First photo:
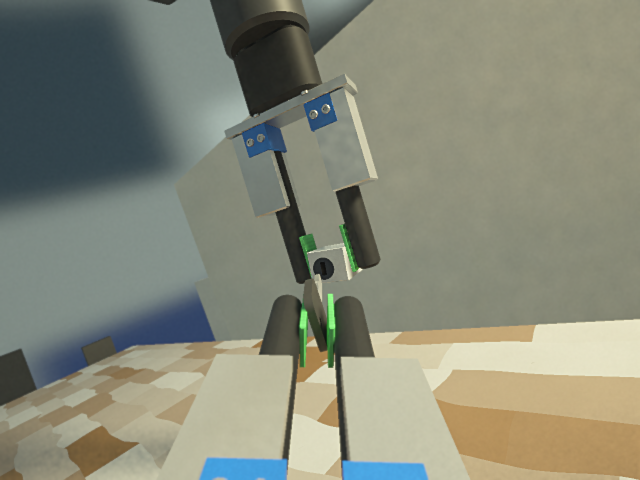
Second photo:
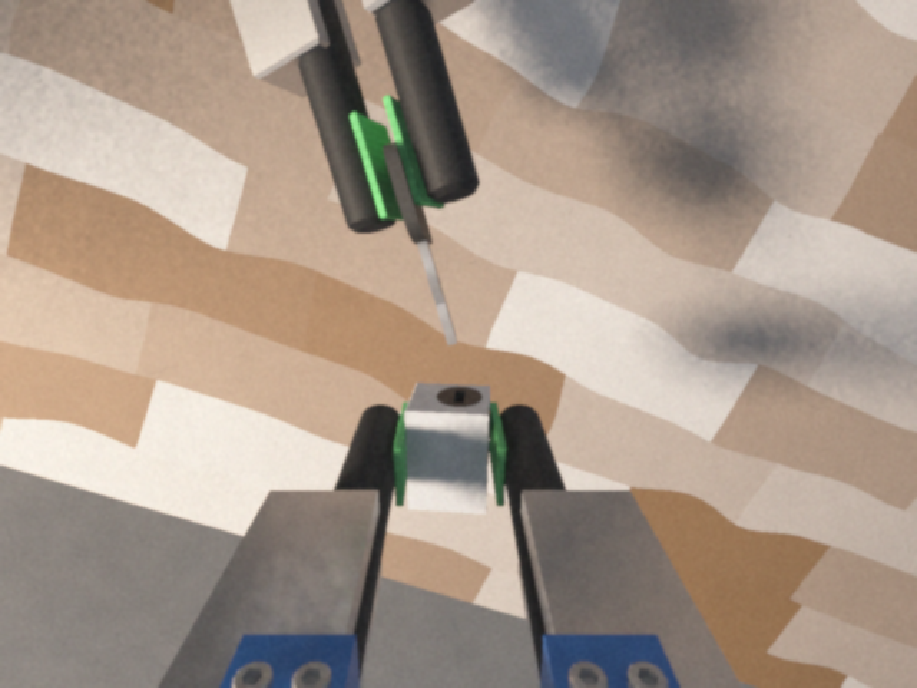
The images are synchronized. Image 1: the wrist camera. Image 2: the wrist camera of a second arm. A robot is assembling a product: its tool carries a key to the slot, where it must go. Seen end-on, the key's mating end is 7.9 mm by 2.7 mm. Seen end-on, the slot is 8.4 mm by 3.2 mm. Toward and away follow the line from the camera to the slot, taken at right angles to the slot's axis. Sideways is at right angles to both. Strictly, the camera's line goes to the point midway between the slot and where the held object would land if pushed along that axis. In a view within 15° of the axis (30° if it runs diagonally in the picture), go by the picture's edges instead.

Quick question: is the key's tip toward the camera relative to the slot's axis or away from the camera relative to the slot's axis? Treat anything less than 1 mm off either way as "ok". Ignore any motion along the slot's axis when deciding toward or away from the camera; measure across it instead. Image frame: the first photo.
Toward

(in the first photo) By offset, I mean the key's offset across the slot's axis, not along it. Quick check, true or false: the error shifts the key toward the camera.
True

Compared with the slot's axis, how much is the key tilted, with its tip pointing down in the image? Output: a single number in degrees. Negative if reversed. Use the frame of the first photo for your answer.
-18.9

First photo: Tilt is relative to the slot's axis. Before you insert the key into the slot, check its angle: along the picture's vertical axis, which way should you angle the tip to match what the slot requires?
Down

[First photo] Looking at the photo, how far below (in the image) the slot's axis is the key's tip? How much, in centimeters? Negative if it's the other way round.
0.23

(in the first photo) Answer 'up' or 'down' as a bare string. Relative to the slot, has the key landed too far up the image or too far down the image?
down

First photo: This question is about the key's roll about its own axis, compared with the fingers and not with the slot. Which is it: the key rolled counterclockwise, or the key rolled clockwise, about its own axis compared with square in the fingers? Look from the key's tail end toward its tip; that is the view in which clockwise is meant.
Counterclockwise

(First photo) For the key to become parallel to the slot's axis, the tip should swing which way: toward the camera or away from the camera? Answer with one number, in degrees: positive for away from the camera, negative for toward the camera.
-12.9

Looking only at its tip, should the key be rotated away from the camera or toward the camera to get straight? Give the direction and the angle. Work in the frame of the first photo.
Toward the camera, 12.9°

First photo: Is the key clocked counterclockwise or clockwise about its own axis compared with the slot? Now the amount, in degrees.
Counterclockwise, 3.2°

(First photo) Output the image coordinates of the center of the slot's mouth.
(323, 268)

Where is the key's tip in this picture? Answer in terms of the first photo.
(317, 276)

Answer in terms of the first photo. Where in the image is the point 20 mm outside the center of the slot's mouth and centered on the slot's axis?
(311, 275)

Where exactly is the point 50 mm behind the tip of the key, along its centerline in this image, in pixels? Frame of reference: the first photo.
(316, 320)

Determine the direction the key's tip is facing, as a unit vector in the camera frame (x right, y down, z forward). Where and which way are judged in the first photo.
[0.02, -0.28, 0.96]

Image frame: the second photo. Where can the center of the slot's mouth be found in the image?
(459, 396)

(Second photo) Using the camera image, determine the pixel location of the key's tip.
(452, 344)

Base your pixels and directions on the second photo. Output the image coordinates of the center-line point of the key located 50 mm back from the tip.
(403, 177)

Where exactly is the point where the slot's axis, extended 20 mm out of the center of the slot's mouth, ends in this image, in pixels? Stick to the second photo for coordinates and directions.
(459, 333)

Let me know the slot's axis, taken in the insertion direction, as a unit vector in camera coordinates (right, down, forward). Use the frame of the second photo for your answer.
[0.00, 0.94, 0.34]

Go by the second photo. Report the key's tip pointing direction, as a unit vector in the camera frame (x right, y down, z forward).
[0.28, 0.96, 0.06]

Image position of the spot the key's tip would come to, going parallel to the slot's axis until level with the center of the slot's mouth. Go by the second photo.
(452, 393)

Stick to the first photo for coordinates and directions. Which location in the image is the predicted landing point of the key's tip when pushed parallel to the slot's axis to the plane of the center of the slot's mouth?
(327, 270)

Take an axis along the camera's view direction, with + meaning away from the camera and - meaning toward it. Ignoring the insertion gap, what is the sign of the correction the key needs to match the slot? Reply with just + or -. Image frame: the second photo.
-
